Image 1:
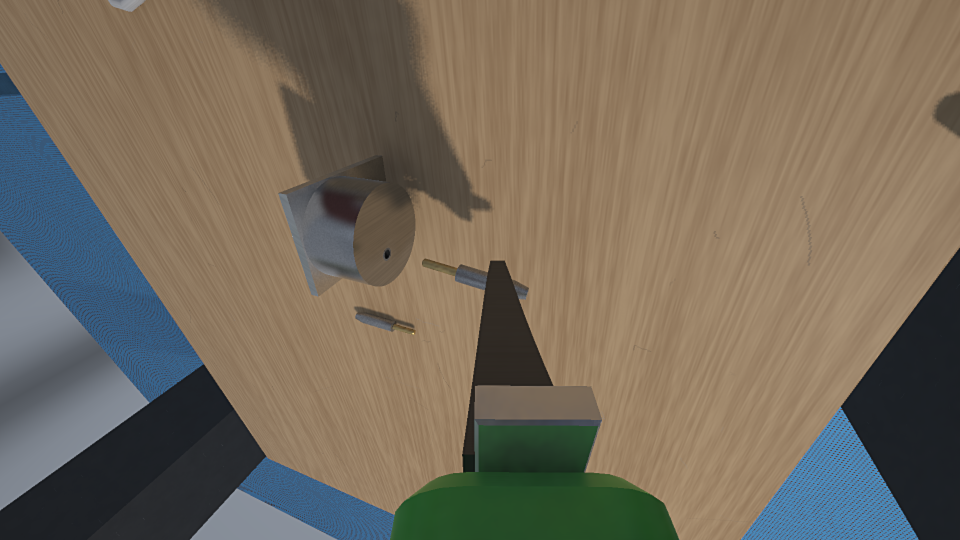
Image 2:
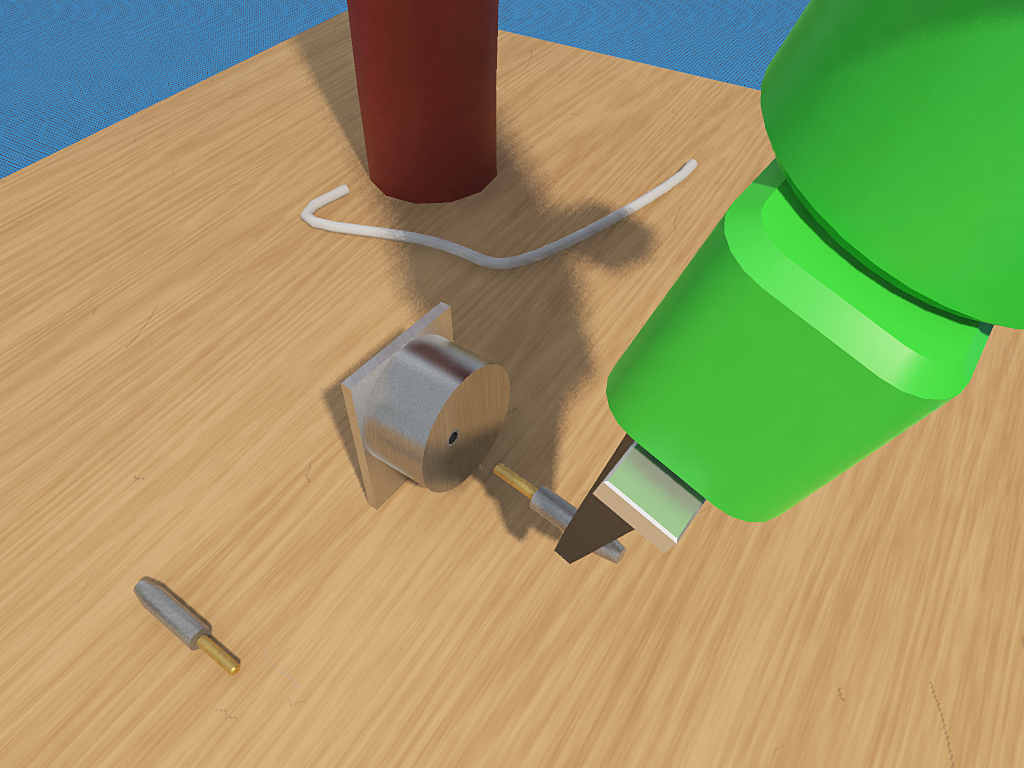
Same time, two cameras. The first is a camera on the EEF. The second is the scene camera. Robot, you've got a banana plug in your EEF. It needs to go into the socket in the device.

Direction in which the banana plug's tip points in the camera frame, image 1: [-0.93, -0.28, 0.23]
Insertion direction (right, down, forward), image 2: [-0.81, -0.41, 0.42]
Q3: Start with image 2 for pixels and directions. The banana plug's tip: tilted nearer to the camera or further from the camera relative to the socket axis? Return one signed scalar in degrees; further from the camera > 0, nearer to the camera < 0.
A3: 3
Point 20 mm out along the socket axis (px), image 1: (424, 262)
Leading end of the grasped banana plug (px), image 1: (423, 262)
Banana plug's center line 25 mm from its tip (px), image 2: (555, 509)
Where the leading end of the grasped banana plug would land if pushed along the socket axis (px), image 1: (388, 254)
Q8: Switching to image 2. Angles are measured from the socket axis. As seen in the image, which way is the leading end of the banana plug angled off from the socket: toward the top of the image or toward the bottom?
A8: top
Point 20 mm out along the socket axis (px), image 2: (500, 464)
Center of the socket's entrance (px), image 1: (387, 254)
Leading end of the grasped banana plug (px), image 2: (496, 467)
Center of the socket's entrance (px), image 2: (453, 437)
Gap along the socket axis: 18.8 mm
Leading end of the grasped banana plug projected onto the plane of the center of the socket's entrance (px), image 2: (451, 441)
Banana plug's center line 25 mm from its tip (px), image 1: (473, 277)
